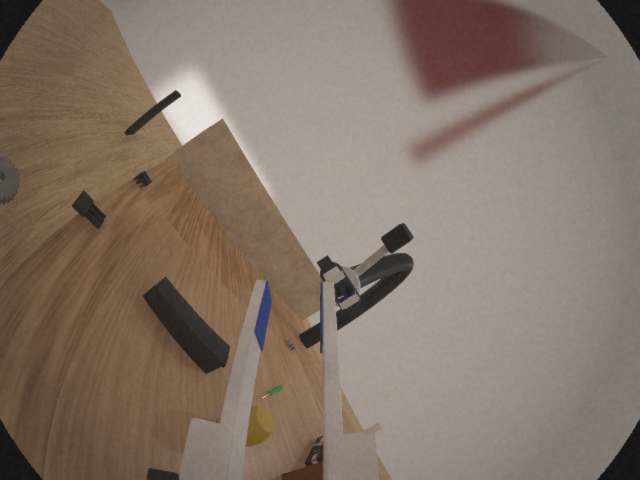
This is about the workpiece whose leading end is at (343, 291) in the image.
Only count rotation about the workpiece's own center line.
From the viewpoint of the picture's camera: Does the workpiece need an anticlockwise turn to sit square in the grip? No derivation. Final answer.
yes
